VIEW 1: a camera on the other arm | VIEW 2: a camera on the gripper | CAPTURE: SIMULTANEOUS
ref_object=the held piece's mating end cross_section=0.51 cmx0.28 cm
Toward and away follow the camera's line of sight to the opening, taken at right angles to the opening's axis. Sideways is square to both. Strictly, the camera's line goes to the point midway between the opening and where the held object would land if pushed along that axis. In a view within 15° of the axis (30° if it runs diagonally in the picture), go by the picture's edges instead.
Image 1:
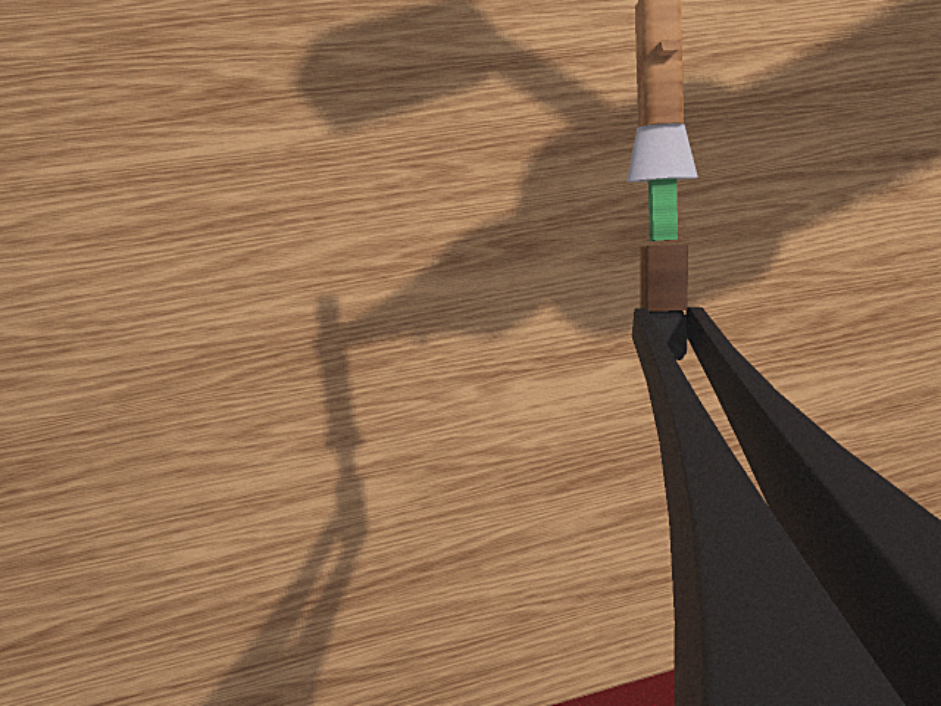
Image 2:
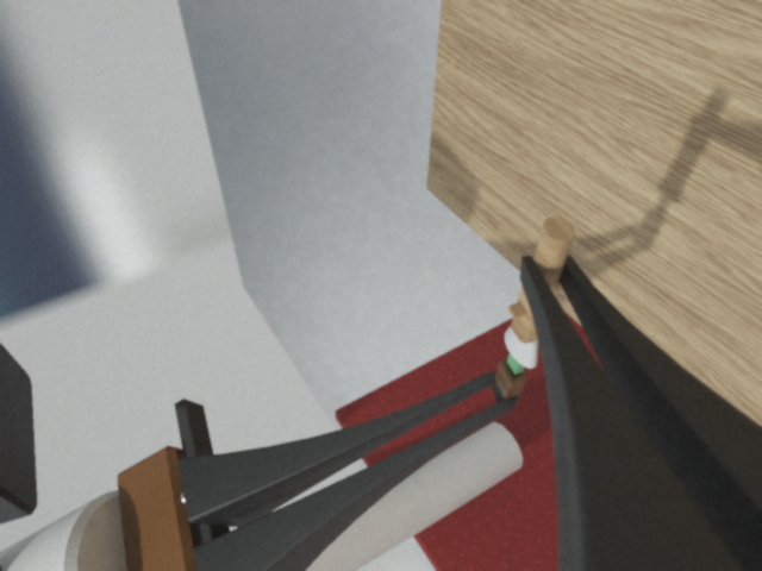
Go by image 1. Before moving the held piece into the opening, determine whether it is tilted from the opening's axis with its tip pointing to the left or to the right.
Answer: right
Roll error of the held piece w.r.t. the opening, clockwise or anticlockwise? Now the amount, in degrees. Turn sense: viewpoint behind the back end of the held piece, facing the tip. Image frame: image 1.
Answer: 3 degrees anticlockwise
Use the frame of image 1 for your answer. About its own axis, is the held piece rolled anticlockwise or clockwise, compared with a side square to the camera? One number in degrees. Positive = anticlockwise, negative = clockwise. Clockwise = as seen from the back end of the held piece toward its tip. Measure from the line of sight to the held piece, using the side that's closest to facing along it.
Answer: 18
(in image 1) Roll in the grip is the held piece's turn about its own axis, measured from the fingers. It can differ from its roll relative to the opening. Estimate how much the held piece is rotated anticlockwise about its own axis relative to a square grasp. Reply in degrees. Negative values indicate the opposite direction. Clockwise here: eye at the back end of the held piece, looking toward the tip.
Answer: 22
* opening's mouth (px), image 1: [663, 245]
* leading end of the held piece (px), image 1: [663, 240]
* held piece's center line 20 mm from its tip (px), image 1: [661, 142]
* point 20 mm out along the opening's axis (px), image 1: [664, 148]
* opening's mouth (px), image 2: [514, 368]
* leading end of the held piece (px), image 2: [514, 367]
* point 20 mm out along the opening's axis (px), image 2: [525, 339]
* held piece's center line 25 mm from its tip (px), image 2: [527, 326]
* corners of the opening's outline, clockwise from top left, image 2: [506, 363], [514, 360], [522, 374], [513, 377]
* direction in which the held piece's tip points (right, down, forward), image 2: [0.03, 0.58, 0.81]
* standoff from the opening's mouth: 1.2 mm
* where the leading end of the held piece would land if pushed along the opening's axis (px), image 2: [514, 368]
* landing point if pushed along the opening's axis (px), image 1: [663, 245]
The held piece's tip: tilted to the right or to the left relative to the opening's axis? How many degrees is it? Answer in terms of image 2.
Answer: 1 degree right
